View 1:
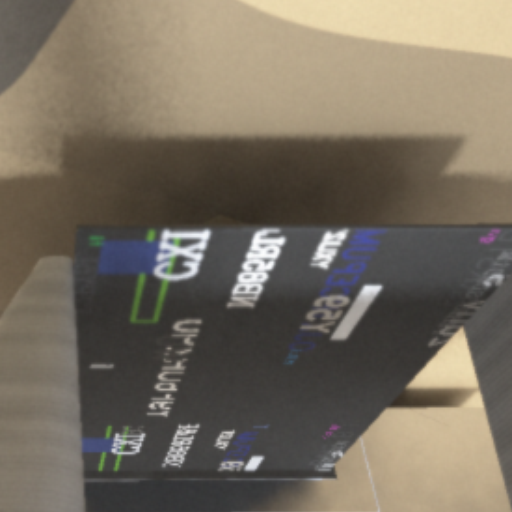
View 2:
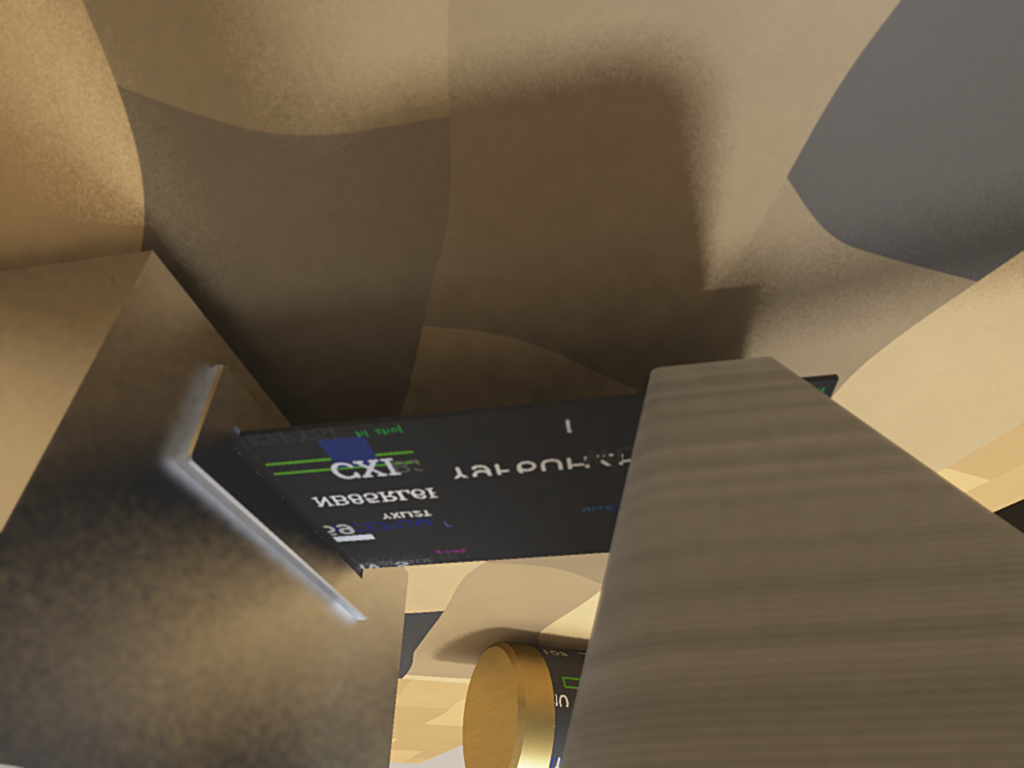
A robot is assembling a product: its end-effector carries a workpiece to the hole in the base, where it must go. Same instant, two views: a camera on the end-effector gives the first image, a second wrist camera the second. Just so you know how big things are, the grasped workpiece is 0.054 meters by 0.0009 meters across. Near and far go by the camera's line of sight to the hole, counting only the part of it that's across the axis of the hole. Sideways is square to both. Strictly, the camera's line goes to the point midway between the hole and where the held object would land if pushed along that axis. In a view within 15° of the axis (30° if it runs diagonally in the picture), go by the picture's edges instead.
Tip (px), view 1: [193, 468]
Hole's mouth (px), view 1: [193, 472]
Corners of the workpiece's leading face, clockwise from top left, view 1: [63, 466], [321, 465], [322, 470], [63, 471]
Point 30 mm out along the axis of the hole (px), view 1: [222, 415]
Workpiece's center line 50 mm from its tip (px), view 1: [246, 360]
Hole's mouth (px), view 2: [310, 516]
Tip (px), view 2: [311, 512]
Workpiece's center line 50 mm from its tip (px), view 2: [582, 491]
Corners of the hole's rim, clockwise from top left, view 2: [235, 428], [363, 566], [361, 576], [231, 442]
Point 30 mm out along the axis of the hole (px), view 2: [469, 503]
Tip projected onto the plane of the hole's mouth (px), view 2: [310, 512]
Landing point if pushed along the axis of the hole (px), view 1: [192, 468]

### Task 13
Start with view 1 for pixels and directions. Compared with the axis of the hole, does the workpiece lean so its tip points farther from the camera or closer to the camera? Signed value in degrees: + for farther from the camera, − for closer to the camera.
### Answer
0
